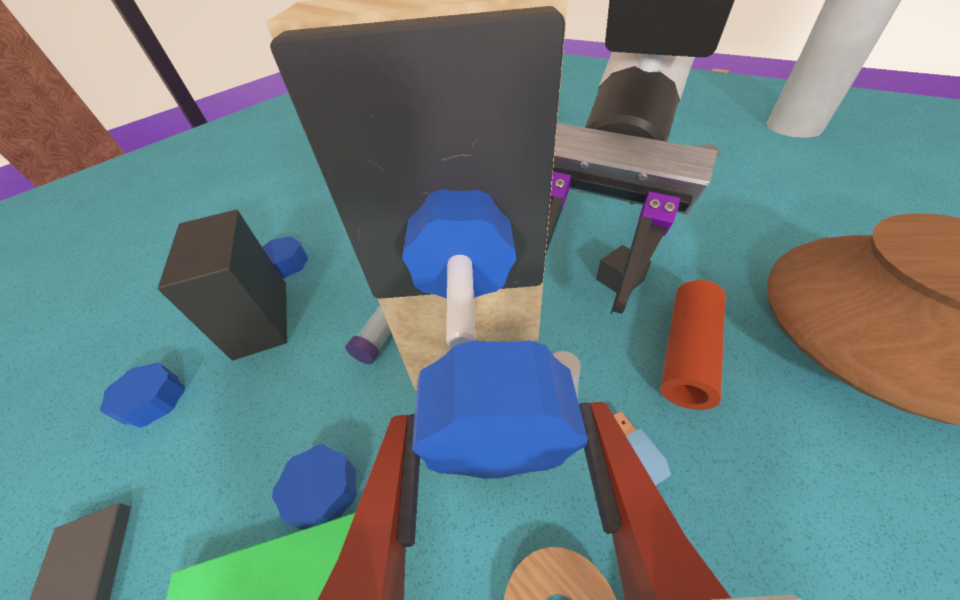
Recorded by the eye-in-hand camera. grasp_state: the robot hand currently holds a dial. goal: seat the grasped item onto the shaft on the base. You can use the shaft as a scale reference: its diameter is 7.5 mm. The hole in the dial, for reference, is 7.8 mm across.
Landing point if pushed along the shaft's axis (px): [490, 341]
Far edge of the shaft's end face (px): [461, 350]
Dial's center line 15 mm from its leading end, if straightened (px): [499, 447]
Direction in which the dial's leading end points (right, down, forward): [-0.05, -0.74, 0.68]
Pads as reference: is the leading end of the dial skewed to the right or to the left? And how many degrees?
0°
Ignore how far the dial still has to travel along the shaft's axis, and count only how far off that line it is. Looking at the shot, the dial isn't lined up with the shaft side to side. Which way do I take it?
Left
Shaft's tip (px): [461, 343]
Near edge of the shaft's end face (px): [460, 337]
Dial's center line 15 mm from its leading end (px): [499, 447]
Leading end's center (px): [494, 381]
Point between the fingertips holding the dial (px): [498, 412]
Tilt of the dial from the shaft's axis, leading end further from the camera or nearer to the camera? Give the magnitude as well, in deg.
0°
